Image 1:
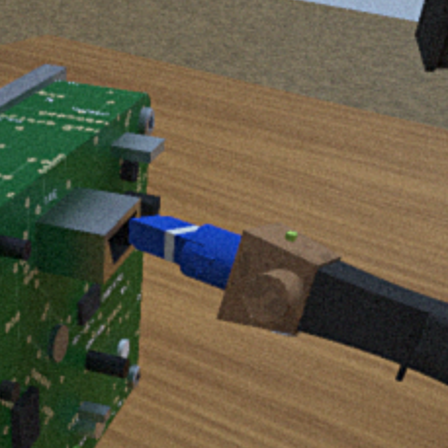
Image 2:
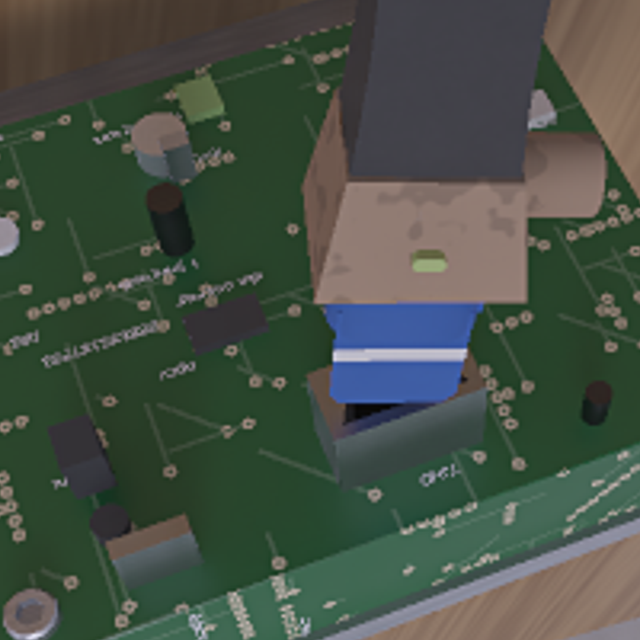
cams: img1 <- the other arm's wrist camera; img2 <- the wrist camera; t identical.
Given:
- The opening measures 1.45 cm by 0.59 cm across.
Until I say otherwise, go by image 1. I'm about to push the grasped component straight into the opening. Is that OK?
No. Tilt the grasped component's back end 9° up in the image and 7° away from the camera, pivoting on its tip. Twist it 16° counterclockwise, as seen from its back end. Shift the grasped component 2.4 mm down in the image and 0.6 mm towards the camera. Then slide it straight in.

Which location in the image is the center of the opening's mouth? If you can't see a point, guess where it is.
(122, 240)

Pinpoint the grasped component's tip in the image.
(140, 229)

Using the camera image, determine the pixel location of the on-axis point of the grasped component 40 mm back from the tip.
(360, 309)

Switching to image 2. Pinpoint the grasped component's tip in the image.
(388, 387)

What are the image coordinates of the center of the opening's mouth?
(396, 380)

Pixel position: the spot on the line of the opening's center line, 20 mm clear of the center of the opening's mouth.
(391, 268)

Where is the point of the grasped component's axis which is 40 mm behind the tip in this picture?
(440, 63)

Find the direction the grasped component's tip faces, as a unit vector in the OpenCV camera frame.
[-0.13, 0.55, 0.83]

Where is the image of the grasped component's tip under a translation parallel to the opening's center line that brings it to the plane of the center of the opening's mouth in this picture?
(389, 399)

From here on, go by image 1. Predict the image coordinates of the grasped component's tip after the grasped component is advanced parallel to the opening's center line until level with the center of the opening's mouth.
(126, 226)

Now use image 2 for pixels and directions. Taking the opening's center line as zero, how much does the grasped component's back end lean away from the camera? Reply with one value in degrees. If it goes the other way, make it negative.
8
